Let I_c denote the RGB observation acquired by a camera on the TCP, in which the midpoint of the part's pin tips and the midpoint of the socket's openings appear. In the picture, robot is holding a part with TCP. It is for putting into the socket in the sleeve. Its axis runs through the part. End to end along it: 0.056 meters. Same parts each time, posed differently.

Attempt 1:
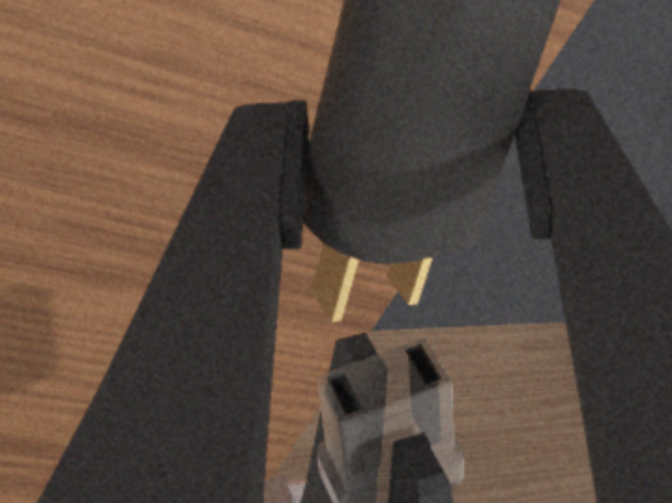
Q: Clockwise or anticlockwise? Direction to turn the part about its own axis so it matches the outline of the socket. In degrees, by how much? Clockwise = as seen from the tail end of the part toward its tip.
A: 7° clockwise
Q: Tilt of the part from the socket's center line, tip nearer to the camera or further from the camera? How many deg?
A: 5° nearer
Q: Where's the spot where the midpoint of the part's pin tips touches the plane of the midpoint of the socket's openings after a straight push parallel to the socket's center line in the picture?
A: (370, 376)

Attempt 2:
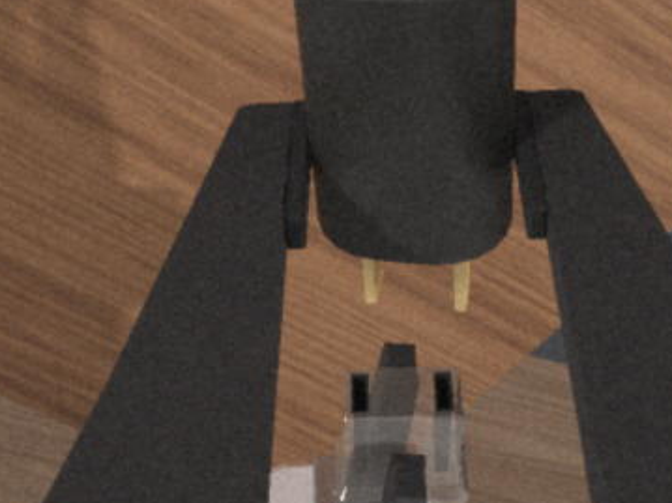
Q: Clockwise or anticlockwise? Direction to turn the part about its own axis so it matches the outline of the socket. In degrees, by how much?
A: 12° anticlockwise
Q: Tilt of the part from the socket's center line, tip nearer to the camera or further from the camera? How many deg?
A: 0°
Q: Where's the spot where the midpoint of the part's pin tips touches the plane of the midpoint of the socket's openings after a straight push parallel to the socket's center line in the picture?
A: (415, 380)

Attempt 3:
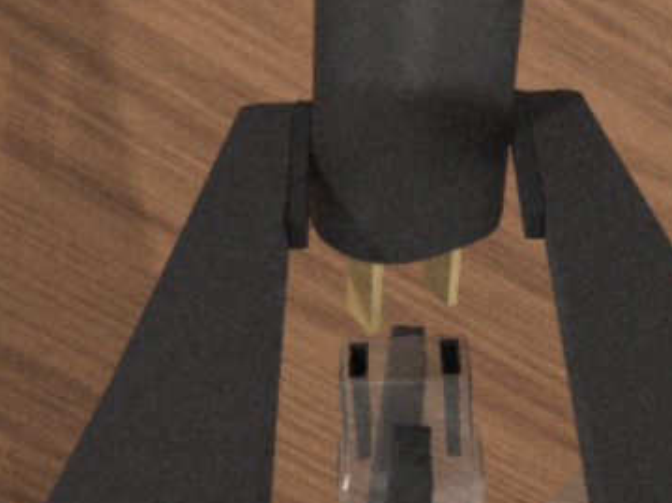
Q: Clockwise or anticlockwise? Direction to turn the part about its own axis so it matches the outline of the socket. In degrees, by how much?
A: 32° clockwise
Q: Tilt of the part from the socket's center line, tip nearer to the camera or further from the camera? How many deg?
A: 0°
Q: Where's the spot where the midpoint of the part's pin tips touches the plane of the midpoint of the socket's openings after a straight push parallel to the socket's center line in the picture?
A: (403, 340)

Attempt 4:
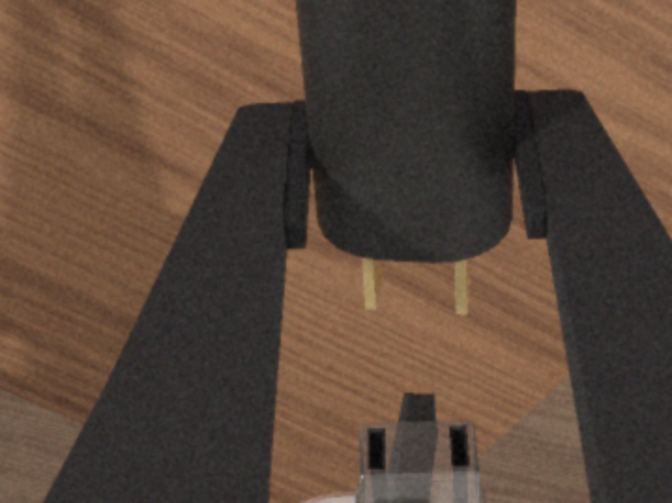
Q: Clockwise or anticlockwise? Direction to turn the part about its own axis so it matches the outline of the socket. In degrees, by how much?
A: 8° anticlockwise
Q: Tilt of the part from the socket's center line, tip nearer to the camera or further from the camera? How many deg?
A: 3° nearer
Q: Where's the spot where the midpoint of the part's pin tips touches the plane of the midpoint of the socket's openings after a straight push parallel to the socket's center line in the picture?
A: (423, 423)

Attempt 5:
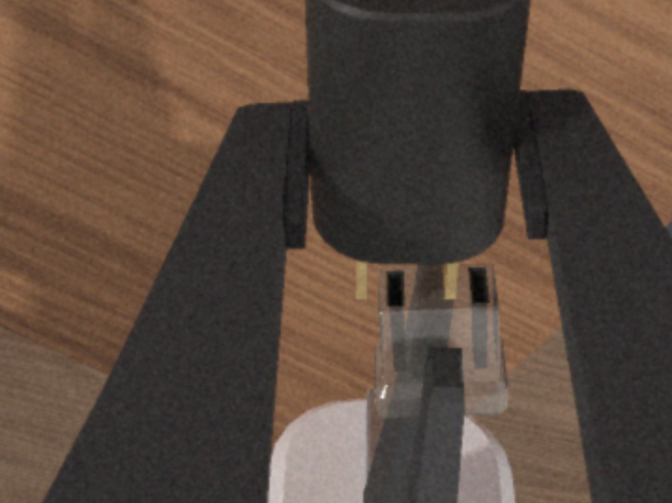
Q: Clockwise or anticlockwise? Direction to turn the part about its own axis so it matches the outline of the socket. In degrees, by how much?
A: 0°
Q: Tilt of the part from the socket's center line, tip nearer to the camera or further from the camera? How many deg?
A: 4° further
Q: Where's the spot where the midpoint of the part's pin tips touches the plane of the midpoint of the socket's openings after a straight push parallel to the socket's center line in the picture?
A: (406, 315)

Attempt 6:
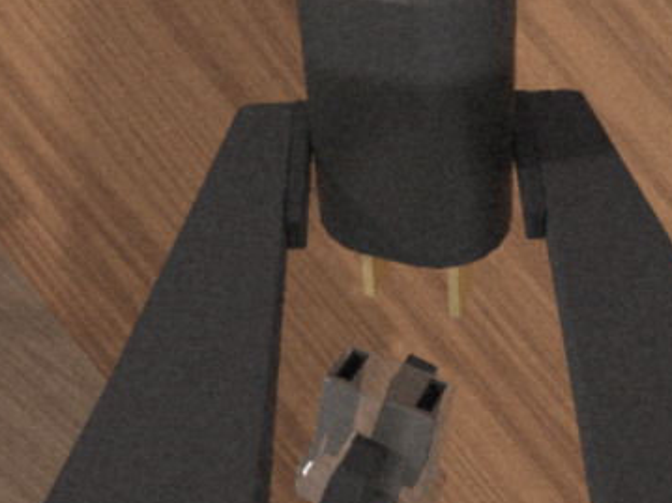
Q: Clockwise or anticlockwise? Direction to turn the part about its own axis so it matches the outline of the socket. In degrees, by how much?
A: 1° clockwise
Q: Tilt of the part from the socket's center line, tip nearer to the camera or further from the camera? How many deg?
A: 12° further
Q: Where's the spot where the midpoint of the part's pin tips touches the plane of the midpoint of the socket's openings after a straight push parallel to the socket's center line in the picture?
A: (401, 377)

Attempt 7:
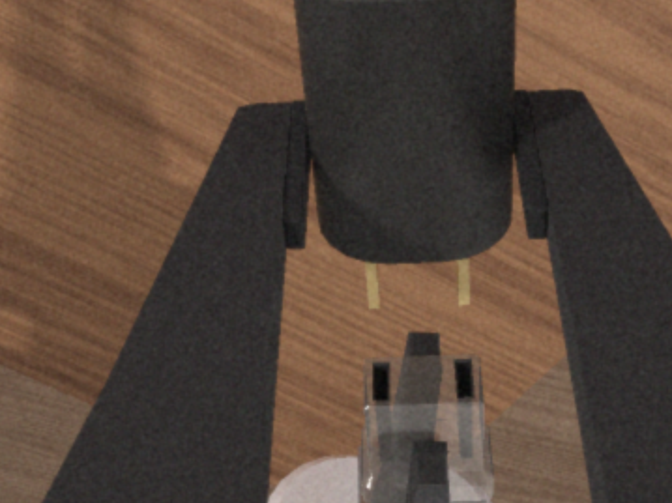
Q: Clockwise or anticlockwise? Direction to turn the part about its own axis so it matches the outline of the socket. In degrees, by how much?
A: 0°
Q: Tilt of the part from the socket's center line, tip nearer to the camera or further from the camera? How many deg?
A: 0°
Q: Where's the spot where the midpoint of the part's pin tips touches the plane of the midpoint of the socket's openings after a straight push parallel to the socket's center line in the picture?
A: (422, 379)
